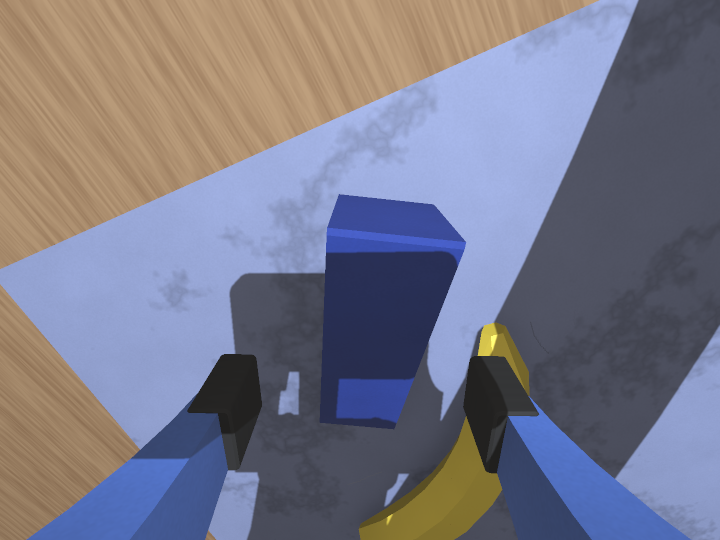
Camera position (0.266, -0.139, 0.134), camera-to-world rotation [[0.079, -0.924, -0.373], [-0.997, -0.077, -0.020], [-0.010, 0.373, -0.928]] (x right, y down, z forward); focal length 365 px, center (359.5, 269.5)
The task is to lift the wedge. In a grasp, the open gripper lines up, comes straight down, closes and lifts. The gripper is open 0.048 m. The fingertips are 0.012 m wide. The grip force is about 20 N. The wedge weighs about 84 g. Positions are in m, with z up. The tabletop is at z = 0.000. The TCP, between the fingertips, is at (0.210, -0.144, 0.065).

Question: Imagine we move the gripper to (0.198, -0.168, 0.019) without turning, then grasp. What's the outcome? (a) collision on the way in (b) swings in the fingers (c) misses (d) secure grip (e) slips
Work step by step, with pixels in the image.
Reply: Open fingertips: (361, 329) and (493, 330)
Their height above the table: 0.019 m
Way in: a finger hits the wedge at (357, 330).
Answer: a

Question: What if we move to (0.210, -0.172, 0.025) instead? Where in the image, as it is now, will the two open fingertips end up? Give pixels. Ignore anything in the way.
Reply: (374, 309) and (517, 310)

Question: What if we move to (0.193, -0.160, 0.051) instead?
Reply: (331, 400) and (498, 401)

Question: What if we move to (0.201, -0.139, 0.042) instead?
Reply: (265, 355) and (424, 356)

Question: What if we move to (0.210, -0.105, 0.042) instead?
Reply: (146, 319) and (312, 320)

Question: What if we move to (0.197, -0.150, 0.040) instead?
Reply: (304, 366) and (459, 367)
